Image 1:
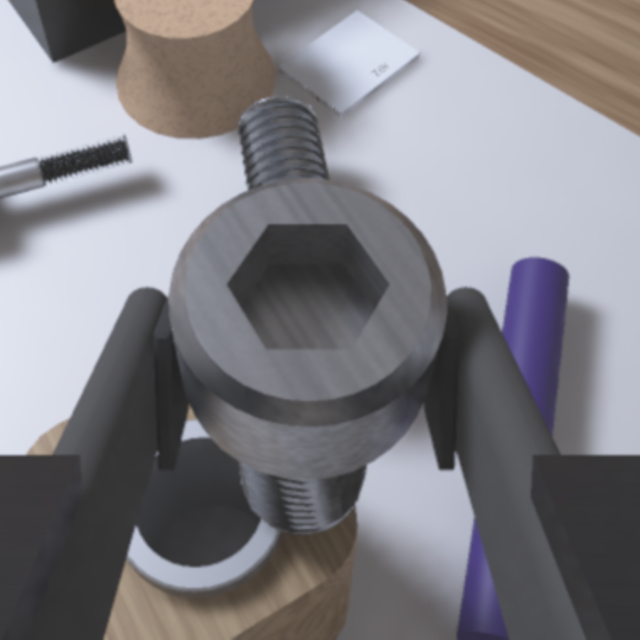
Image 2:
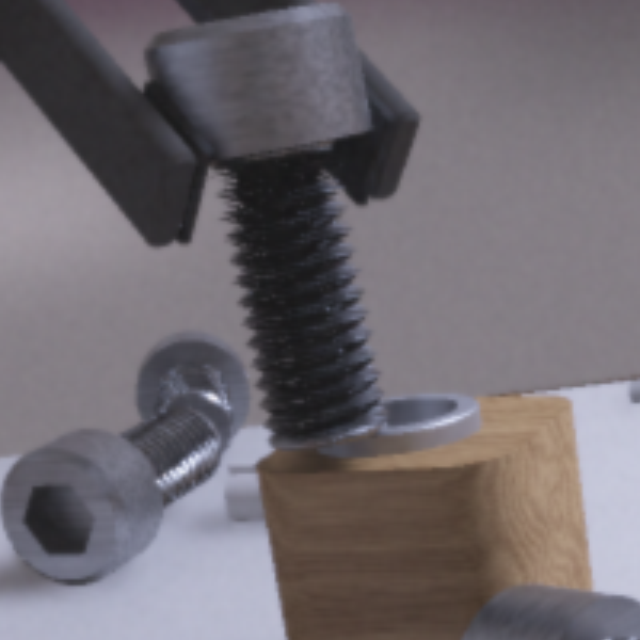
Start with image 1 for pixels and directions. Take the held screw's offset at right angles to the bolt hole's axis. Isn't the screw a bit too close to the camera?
No

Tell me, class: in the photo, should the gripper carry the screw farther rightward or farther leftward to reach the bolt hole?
It should carry it farther leftward.

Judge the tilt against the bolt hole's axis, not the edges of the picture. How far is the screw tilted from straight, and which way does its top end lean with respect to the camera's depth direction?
3 degrees, top end toward the camera
